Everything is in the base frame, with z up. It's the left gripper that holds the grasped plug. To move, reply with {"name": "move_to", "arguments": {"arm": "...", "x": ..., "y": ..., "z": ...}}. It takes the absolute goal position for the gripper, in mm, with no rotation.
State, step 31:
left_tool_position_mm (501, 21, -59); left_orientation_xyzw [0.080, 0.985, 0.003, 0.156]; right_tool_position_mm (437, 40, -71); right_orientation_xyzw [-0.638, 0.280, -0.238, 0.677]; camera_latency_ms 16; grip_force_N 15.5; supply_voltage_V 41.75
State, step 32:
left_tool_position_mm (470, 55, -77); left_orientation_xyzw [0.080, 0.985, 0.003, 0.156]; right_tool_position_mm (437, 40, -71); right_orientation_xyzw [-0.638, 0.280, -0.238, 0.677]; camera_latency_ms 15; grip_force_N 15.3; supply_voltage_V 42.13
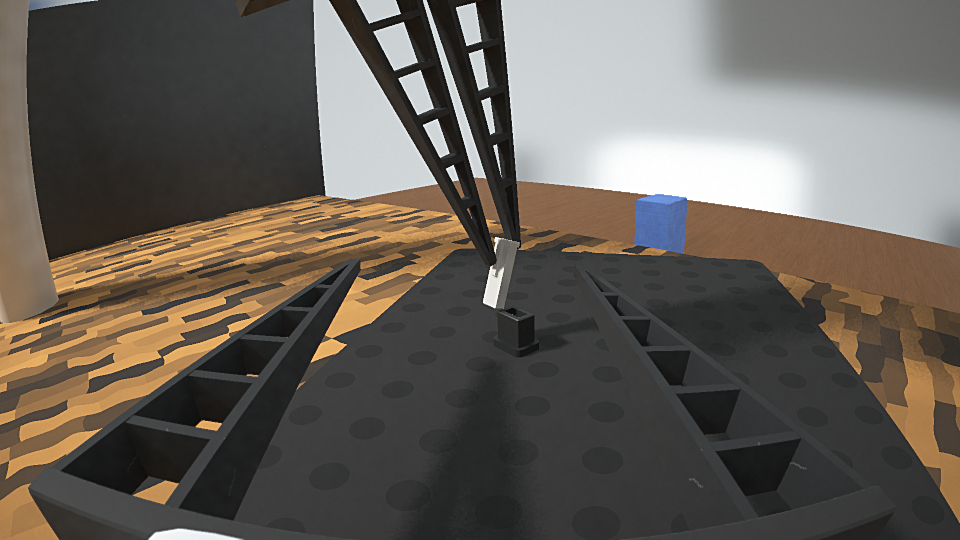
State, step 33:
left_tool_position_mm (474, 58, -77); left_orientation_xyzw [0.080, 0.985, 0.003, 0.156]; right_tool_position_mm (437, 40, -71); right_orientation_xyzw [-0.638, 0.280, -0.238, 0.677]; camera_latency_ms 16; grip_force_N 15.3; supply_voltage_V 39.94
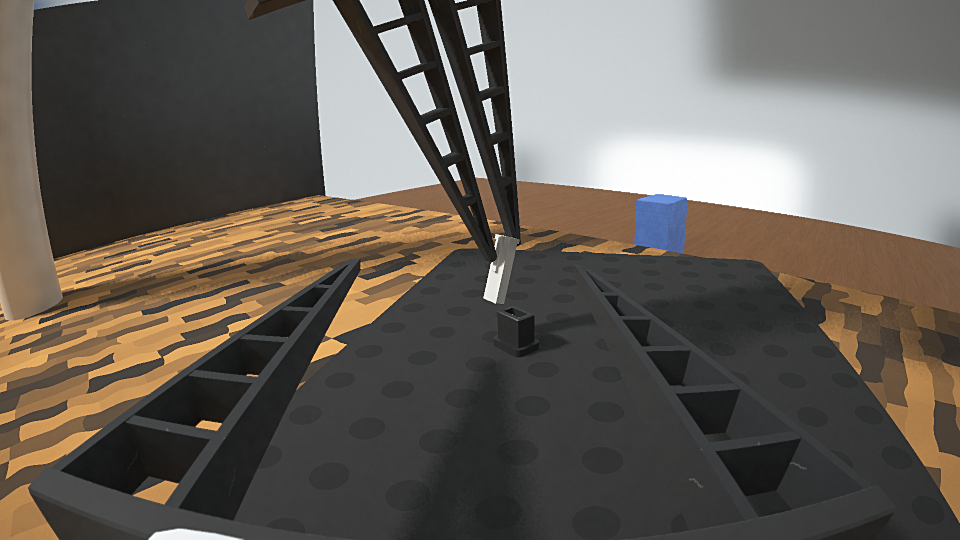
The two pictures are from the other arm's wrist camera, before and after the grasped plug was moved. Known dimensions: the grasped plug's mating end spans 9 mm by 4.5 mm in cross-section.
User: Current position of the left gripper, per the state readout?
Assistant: (474, 58, -77)

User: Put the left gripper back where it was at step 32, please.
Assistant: {"name": "move_to", "arguments": {"arm": "left", "x": 470, "y": 55, "z": -77}}

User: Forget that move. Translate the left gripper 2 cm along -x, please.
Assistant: {"name": "move_to", "arguments": {"arm": "left", "x": 454, "y": 58, "z": -77}}

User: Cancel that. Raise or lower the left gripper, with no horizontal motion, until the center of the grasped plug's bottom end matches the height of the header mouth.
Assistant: {"name": "move_to", "arguments": {"arm": "left", "x": 474, "y": 58, "z": -78}}
